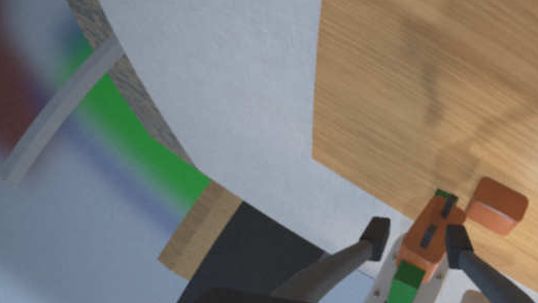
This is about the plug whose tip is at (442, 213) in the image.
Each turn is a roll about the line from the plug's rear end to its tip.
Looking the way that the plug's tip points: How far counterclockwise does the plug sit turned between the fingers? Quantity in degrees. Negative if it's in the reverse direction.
7.9
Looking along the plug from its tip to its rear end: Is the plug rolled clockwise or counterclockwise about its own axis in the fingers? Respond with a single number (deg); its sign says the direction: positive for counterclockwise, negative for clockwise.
-7.9
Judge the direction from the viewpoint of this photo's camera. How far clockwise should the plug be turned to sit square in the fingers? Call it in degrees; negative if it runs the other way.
-7.9
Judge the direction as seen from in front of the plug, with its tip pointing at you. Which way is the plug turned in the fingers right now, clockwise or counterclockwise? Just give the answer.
clockwise
